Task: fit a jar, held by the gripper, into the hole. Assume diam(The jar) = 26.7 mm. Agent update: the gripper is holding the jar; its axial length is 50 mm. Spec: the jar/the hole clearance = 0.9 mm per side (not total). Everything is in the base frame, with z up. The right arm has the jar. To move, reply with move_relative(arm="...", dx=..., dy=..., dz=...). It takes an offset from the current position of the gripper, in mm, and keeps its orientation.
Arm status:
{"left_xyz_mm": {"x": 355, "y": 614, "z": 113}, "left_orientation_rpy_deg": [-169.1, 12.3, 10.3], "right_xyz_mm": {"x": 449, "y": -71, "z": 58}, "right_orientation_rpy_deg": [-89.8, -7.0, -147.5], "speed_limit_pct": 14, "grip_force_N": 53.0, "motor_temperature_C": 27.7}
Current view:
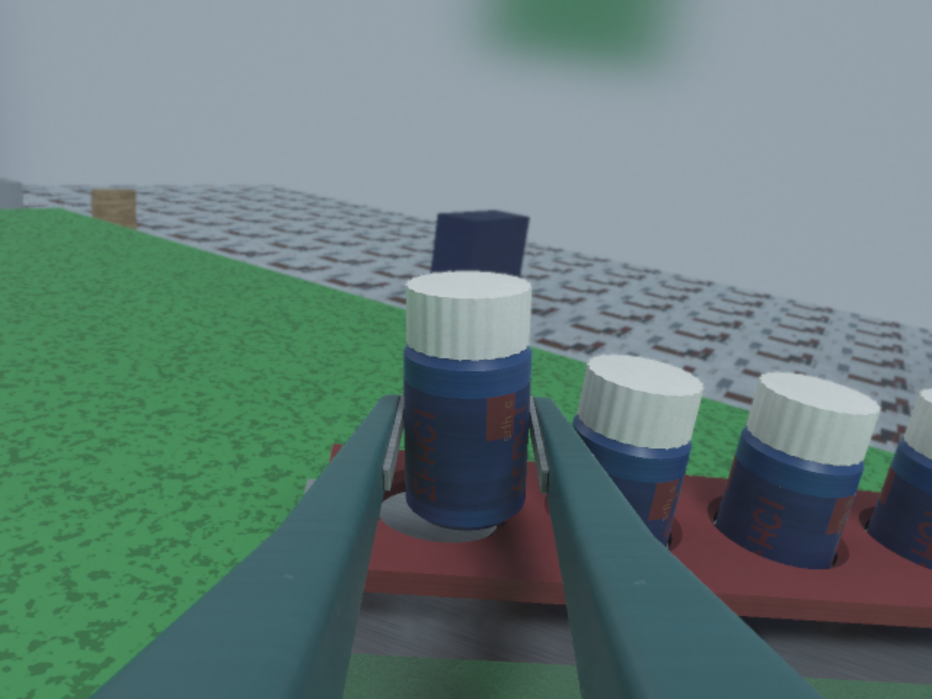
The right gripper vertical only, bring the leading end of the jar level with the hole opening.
move_relative(arm="right", dx=0, dy=0, dz=-2)

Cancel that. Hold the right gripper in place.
move_relative(arm="right", dx=0, dy=0, dz=0)
